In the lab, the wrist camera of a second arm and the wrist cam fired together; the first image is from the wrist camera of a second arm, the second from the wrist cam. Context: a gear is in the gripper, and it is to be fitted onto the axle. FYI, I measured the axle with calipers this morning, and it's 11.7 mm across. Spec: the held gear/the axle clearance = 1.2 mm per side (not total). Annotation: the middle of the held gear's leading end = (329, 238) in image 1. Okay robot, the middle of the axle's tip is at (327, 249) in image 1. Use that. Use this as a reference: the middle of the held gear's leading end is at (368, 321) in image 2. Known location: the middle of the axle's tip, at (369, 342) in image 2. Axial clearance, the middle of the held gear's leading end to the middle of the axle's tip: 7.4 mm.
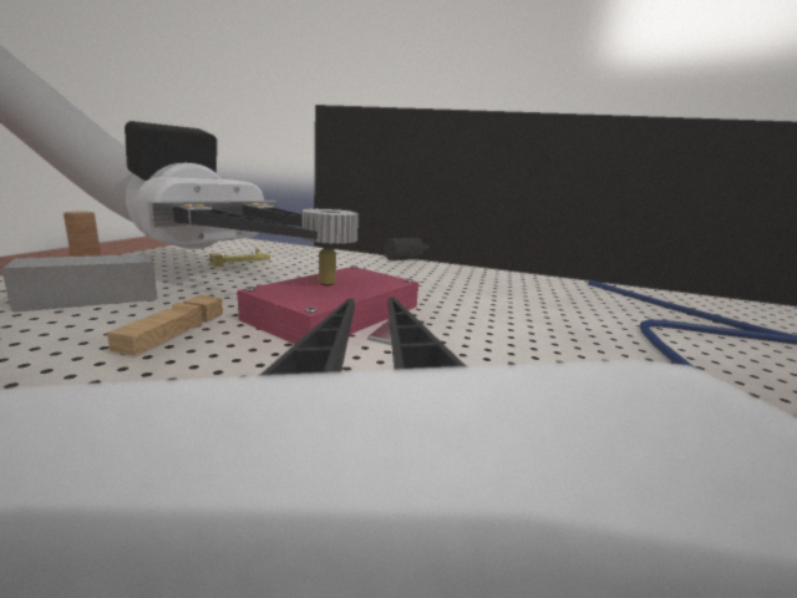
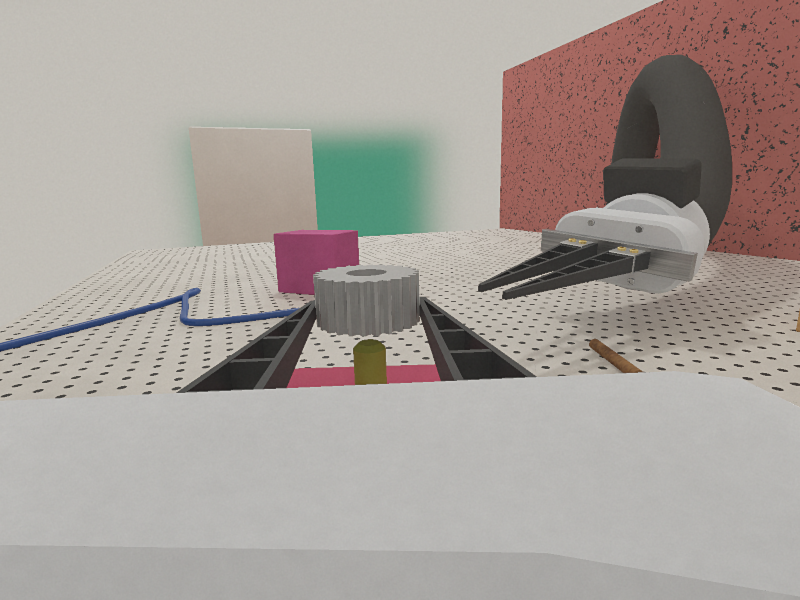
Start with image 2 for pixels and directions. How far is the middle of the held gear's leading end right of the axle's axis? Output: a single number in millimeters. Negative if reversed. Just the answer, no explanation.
0
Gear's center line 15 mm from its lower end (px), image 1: (330, 215)
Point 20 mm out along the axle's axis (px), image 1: (328, 219)
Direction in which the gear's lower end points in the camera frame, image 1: [-0.07, 0.95, 0.30]
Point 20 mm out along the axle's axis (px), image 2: (366, 287)
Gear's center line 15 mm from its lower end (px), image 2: (366, 279)
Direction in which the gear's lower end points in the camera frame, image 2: [0.03, 0.97, 0.23]
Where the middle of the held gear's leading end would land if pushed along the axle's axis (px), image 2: (369, 341)
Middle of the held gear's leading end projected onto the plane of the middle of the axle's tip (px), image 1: (329, 249)
